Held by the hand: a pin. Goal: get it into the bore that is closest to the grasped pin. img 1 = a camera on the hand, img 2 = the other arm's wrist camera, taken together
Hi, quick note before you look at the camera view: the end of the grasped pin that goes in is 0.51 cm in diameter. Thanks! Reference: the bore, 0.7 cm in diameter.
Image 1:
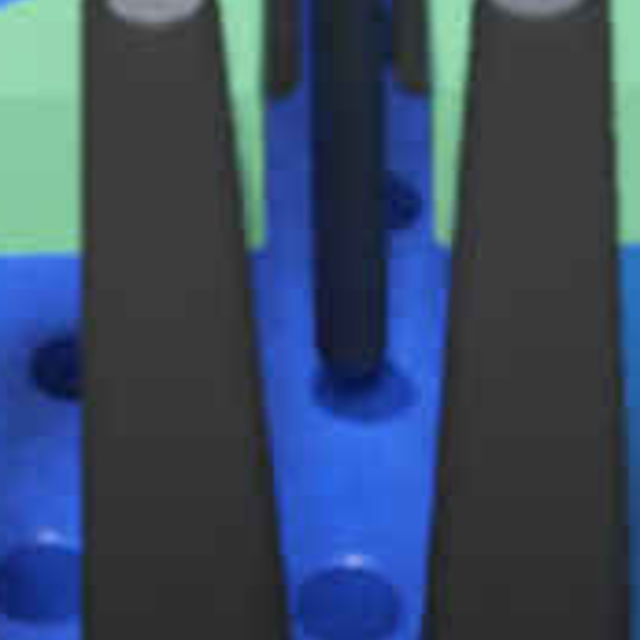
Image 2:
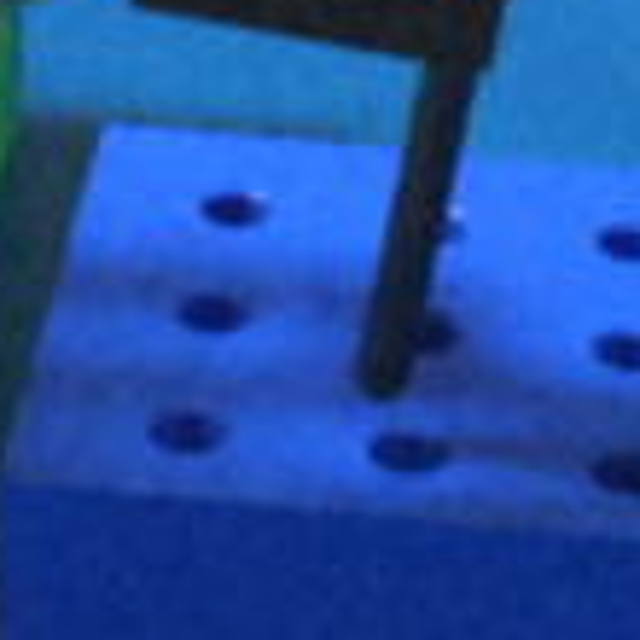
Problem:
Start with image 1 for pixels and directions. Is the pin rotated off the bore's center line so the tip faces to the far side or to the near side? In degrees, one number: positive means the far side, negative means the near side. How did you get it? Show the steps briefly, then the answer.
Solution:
Tip at (352,367)
20 mm back along its center line: (347,114)
If it were straight, that would be at (369,141)
The difference has a component of 27.6 px to the far side
At about 9.89 px/mm, that's 27.6 / 9.89 = 2.8 mm
Its top leans asin(2.8 / 20) = 8° that way, so its tip points to the near side
Answer: -8
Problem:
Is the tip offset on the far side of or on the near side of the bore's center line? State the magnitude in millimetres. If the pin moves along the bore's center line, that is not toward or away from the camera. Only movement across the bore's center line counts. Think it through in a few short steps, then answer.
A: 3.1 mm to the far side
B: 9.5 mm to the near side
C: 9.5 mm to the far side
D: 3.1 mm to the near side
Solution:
Image 1: tip at (352,367), bore at (363,383)
Image 2: tip at (376,398), bore at (407,449)
Let g be the gap along the axis, d the offset away from image 1's camera, and s the offset to the right in image 1
s ≈ -0.9 mm
In image 1 it looks 1.0 mm out along the axis: 0.72 g + 0.7 d = 1.0
In image 2 it looks -3.1 mm across the axis (right is positive): 1.0 d - 0.03 s = -3.1
Solving: g = 4.4 mm, d = -3.1 mm
Answer: D
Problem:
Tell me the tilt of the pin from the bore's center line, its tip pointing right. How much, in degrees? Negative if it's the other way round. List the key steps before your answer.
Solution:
Tip at (352,367)
20 mm back along its center line: (347,114)
If it were straight, that would be at (369,141)
The difference has a component of 23.2 px left
At about 15.45 px/mm, that's 23.2 / 15.45 = 1.5 mm
Its top leans asin(1.5 / 20) = 4° that way, so its tip points right
Answer: 4
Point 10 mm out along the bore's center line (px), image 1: (372,276)
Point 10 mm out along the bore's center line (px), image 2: (414,353)
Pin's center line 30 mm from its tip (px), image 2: (444,97)
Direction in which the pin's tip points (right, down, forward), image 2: [-0.18, 0.92, 0.33]
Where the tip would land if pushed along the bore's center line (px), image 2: (373,440)
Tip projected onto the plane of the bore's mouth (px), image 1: (348,414)
